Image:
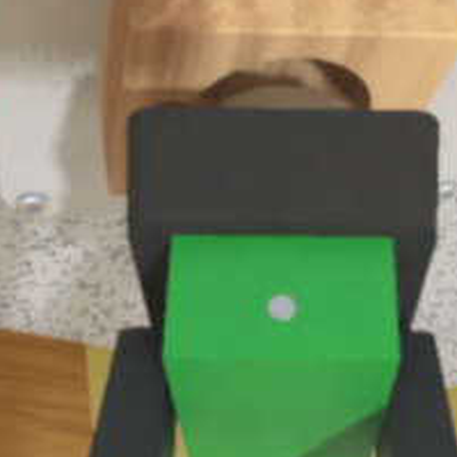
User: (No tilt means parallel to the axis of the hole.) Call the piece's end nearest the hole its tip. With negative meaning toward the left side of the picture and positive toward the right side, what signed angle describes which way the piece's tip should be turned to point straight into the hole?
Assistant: -10°
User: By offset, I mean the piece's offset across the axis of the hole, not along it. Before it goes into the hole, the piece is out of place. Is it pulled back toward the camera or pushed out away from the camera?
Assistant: Pulled back
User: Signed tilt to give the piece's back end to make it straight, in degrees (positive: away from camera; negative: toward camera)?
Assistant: +4°
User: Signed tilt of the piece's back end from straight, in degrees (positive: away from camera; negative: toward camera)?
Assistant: -4°
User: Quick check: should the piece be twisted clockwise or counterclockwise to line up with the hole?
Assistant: clockwise
